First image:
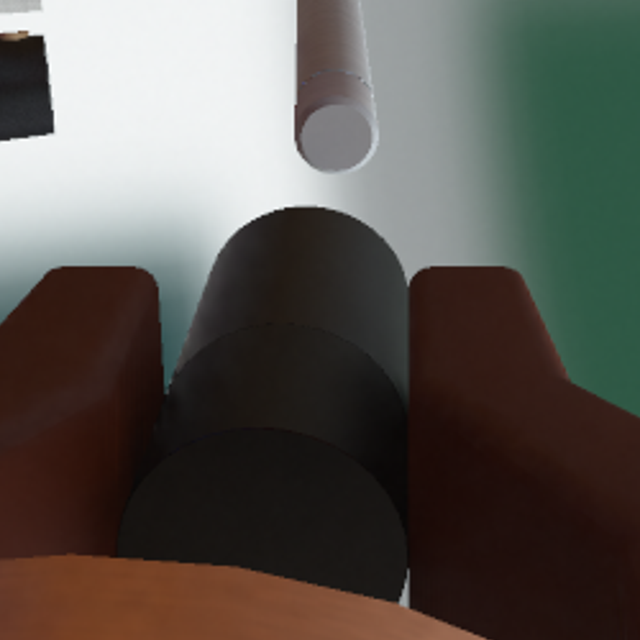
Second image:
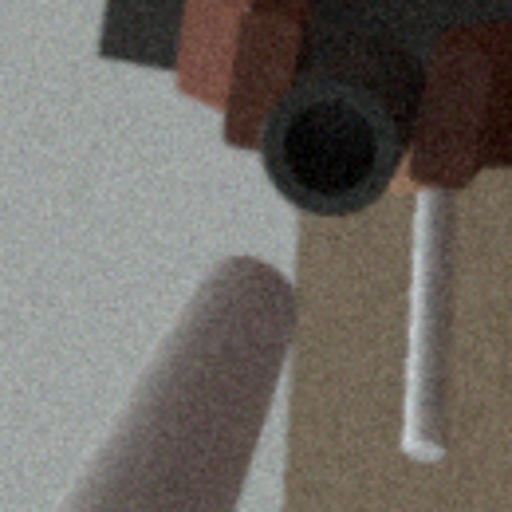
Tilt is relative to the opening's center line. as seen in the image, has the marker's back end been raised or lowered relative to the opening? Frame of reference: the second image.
it's been raised.

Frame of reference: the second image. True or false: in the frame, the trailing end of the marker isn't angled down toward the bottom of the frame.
True

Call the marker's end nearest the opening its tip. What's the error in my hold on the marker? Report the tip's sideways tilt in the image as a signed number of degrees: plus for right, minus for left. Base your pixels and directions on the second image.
-4.7°

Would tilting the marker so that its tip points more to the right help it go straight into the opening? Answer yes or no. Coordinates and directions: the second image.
yes

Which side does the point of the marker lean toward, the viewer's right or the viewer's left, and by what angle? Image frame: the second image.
The viewer's left, 4.7°

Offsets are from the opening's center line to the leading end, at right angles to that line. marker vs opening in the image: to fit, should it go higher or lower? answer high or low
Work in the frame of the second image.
high
